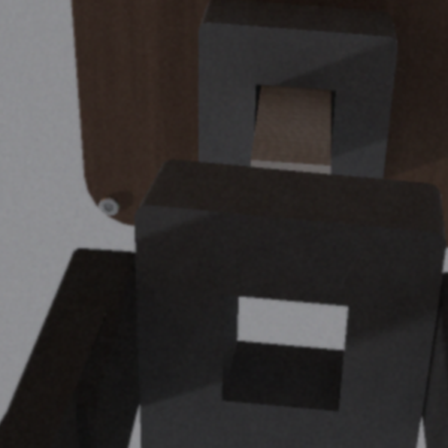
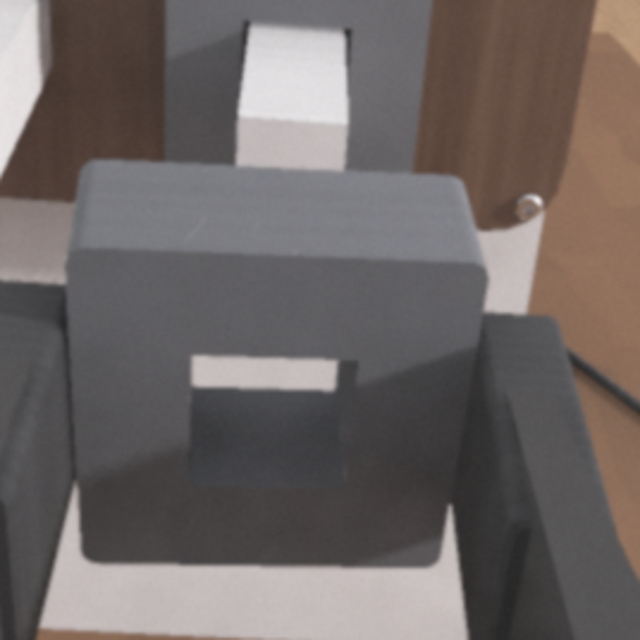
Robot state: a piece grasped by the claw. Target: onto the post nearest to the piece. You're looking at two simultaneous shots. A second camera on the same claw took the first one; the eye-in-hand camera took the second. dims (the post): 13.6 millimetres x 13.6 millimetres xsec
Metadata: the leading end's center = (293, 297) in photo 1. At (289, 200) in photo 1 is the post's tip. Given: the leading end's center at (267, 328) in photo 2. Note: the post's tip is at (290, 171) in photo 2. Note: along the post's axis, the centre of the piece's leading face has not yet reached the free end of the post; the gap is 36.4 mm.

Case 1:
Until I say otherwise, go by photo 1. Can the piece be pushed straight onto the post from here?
No. Tilt the piece's back end 3° right and 4° away from the camera, pivoting on its leading end. Move the piece 1.6 mm left and 2.2 mm away from the camera. Then slide it straight on.
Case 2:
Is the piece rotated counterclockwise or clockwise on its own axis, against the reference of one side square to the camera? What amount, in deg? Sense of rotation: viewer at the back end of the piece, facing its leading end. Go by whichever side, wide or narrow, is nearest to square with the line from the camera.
6° counterclockwise
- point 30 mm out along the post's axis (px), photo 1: (283, 287)
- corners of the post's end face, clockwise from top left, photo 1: (250, 160), (331, 165), (325, 237), (248, 232)
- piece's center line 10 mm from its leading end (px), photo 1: (287, 330)
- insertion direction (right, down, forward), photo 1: [-0.01, -0.59, 0.80]
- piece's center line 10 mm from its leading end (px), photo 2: (269, 383)
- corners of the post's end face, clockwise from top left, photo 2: (238, 115), (347, 123), (339, 224), (234, 217)
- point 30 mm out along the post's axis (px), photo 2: (284, 282)
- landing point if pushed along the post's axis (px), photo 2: (276, 186)
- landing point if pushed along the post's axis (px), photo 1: (299, 188)
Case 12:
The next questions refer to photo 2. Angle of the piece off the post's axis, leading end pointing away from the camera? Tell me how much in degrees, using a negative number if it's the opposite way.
-4
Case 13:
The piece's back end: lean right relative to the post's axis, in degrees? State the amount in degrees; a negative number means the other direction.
3
